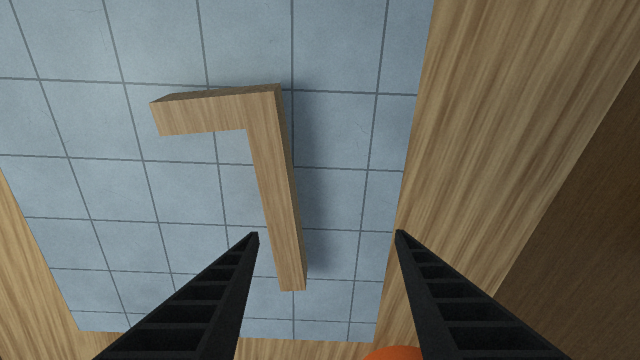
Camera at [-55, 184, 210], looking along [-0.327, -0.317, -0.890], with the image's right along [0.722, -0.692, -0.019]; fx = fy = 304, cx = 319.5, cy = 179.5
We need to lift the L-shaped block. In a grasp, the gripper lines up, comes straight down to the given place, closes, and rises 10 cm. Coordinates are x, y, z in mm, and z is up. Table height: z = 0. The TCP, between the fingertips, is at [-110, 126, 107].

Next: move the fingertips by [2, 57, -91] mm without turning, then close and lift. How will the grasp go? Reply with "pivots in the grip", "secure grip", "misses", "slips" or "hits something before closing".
hits something before closing
